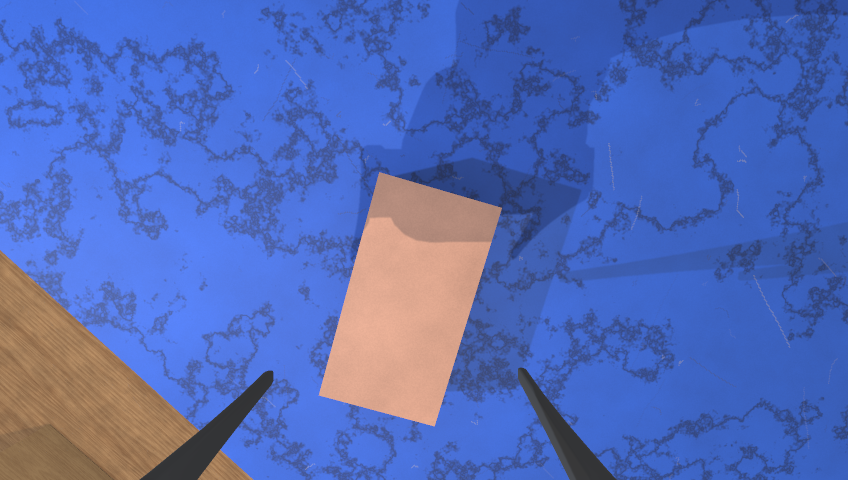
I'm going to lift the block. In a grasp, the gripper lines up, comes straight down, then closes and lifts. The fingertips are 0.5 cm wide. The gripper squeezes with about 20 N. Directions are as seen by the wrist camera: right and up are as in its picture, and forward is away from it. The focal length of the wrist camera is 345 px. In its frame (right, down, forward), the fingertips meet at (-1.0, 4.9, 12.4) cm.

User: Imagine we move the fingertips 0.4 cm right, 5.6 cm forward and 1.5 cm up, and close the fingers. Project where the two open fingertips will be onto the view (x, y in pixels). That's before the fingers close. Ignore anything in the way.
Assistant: (326, 304) and (495, 303)

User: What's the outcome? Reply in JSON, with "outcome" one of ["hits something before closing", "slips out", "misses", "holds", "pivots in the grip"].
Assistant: {"outcome": "holds"}

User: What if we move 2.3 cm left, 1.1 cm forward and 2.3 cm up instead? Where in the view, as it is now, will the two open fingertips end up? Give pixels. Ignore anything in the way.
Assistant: (228, 305) and (452, 303)

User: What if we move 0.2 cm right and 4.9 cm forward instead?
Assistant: (321, 337) and (496, 335)
